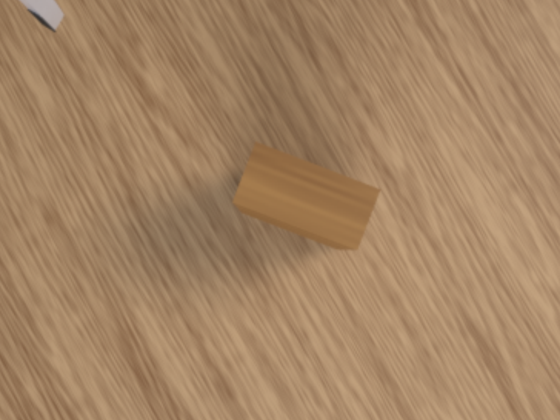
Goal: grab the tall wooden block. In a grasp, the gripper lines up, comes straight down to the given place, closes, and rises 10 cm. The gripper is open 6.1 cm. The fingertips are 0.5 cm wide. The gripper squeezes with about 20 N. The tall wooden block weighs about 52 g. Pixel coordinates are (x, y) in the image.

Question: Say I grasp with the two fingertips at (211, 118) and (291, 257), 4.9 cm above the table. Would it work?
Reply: No
